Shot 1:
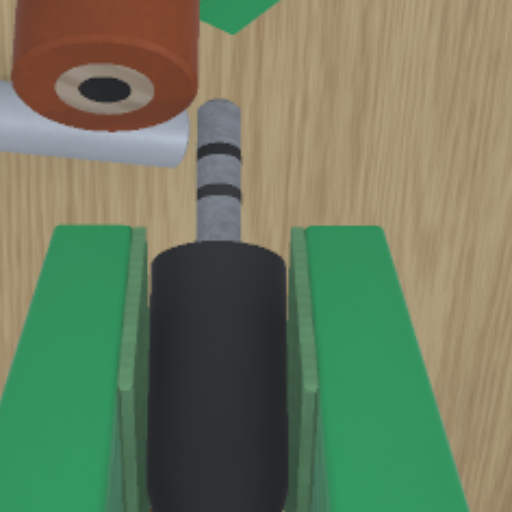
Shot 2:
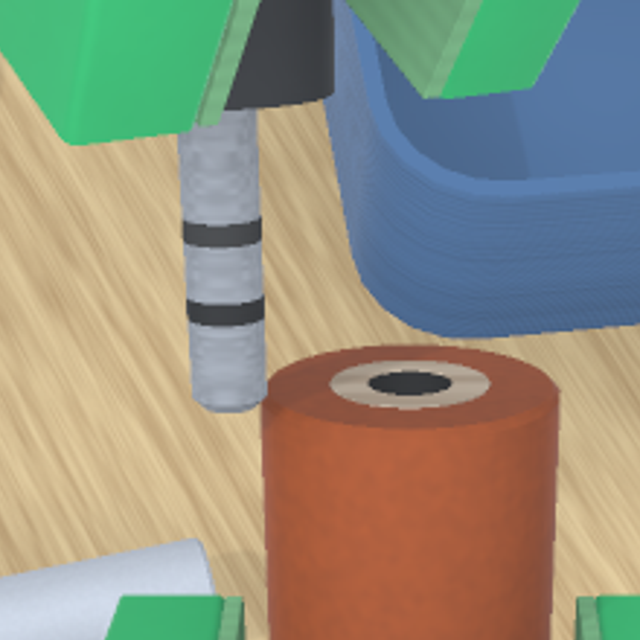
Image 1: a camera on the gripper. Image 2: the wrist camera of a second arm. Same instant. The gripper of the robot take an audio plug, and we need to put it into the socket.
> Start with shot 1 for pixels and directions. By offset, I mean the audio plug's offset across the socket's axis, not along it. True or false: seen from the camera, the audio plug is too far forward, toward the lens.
False

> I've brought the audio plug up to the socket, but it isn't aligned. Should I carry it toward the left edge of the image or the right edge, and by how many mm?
The left edge, 9.1 mm

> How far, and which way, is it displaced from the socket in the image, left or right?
9.1 mm right
